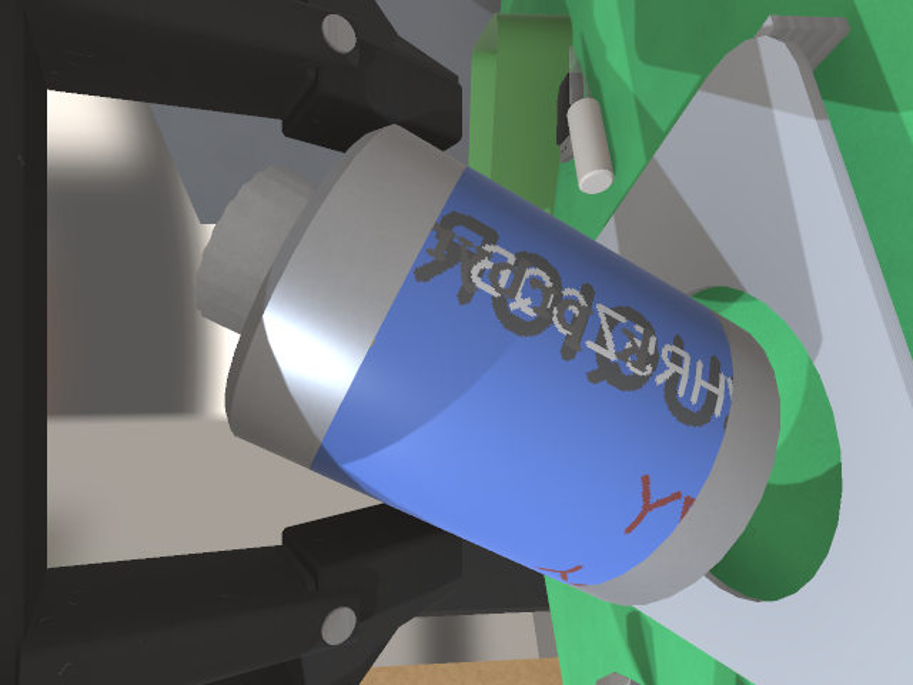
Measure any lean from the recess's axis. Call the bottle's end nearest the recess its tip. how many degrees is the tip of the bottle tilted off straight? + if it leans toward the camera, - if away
-13°
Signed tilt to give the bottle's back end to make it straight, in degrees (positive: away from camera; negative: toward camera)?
+13°
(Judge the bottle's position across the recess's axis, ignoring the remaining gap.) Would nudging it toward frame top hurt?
No
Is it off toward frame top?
No
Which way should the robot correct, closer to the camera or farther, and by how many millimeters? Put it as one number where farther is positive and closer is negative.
+7.0 mm
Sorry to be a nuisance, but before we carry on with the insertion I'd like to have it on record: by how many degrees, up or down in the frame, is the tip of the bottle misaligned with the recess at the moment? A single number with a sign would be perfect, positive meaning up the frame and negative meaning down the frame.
-26°
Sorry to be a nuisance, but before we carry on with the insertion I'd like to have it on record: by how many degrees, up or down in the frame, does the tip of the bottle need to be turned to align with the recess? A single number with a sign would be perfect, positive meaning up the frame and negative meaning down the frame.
+26°
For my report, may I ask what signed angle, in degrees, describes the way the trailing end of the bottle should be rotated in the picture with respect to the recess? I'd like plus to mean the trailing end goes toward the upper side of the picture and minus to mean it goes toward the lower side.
-26°
